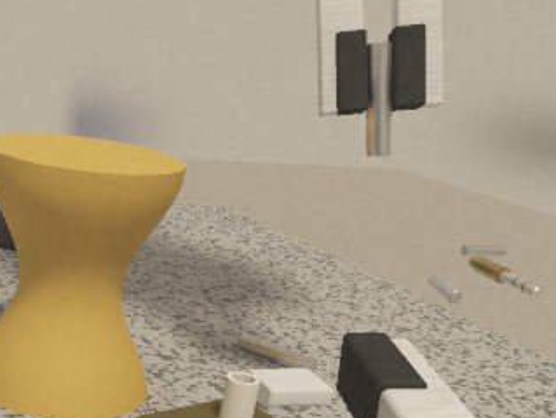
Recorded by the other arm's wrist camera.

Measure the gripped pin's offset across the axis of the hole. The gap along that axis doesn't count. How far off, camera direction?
15.6 mm too far from the camera.

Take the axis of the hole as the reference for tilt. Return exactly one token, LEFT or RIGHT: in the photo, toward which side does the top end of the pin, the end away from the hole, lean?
LEFT

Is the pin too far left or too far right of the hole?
right

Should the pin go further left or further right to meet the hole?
left

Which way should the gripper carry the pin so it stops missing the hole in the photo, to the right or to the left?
It should carry it to the left.
